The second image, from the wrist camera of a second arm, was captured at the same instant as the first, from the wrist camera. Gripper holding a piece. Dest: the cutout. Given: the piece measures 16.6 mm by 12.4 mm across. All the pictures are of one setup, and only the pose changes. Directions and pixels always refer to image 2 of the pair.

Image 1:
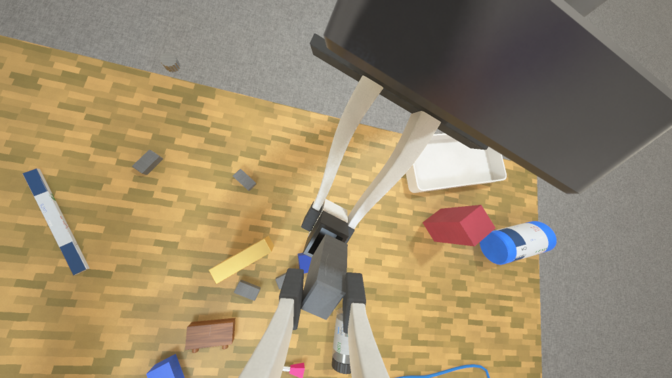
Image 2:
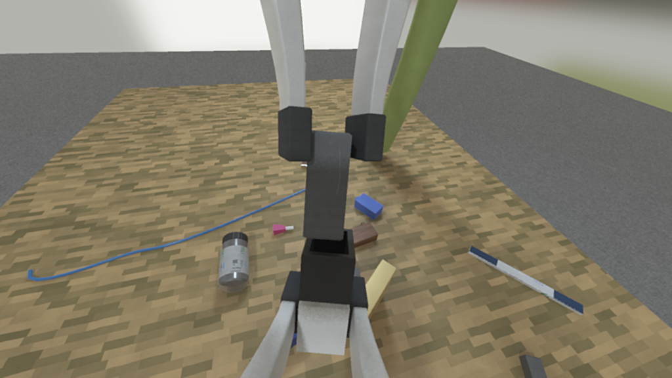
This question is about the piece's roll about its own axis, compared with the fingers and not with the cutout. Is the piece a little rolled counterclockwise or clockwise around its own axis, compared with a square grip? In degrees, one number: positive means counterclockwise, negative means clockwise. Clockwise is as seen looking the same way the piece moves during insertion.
-22.9

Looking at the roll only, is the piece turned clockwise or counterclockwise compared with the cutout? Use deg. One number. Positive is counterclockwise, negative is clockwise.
+0.7

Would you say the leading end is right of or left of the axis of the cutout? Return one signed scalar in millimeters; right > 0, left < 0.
-2.4

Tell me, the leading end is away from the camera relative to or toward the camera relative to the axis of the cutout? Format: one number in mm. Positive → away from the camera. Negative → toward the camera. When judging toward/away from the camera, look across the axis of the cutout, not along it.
-0.7

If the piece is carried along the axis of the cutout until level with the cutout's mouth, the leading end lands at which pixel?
(323, 240)

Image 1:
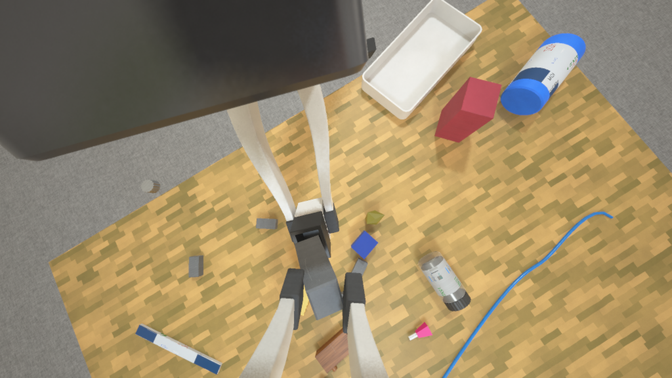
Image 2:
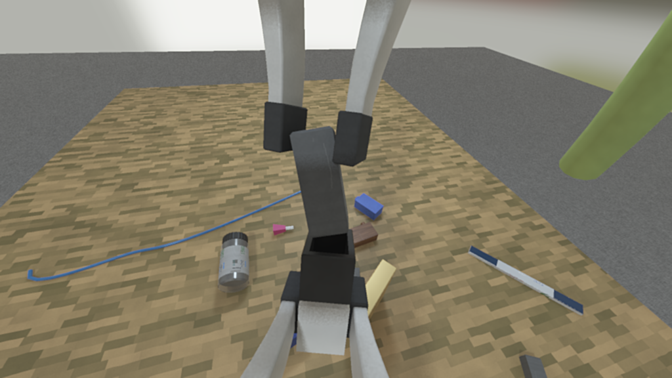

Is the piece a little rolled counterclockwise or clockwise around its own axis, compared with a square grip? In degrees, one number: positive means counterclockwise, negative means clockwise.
+17.3

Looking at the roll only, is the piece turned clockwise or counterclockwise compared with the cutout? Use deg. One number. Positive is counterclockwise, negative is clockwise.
-1.0

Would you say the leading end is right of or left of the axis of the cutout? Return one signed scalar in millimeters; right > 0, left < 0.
-0.1

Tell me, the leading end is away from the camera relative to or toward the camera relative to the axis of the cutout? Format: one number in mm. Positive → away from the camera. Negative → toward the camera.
0.0

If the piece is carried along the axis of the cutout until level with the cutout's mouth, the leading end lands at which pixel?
(330, 240)

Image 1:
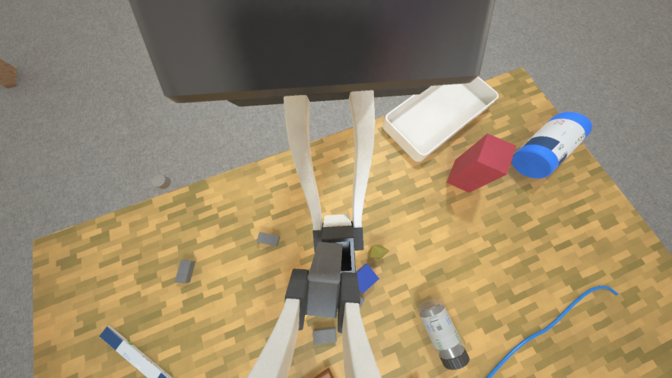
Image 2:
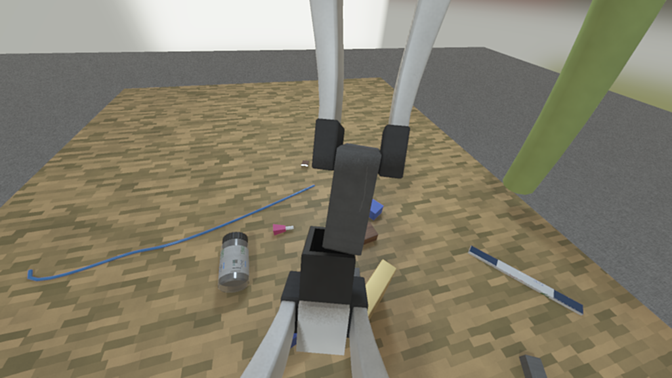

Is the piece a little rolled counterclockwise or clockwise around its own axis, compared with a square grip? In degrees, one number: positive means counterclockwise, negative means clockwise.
0.0

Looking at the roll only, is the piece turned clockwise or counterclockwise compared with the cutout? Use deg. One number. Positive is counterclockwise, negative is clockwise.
-8.4

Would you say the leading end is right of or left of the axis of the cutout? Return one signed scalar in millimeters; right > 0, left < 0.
+5.1

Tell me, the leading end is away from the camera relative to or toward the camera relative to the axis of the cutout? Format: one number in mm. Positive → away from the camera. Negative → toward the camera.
-0.6

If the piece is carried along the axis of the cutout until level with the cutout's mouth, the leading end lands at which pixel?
(344, 242)

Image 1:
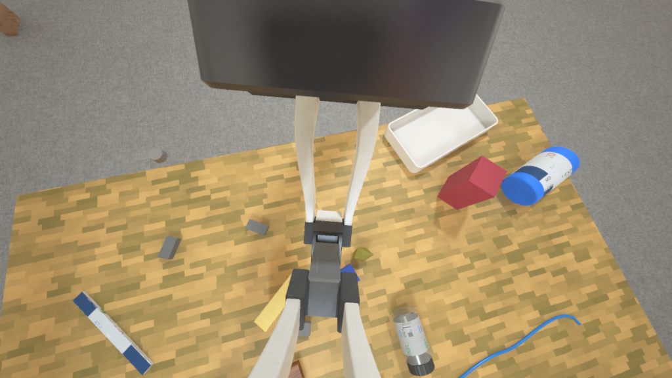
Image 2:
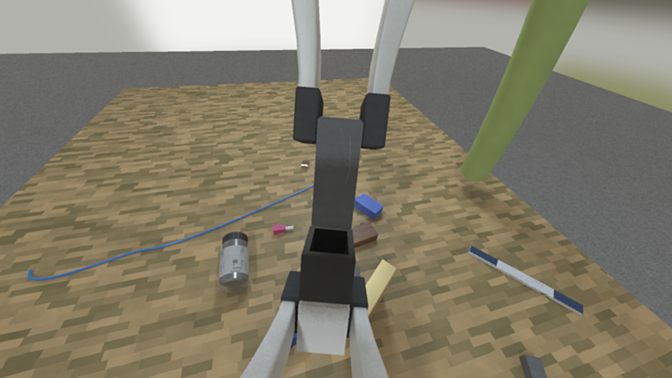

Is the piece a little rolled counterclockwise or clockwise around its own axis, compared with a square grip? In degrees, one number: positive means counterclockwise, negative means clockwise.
0.0

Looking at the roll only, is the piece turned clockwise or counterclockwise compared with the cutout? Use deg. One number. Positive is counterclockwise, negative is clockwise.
0.0

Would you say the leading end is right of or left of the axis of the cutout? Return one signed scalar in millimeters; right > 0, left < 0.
0.0

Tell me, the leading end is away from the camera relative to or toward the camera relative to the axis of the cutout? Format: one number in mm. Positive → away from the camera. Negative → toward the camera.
0.0

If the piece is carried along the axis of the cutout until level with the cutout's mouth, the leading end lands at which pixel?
(330, 240)
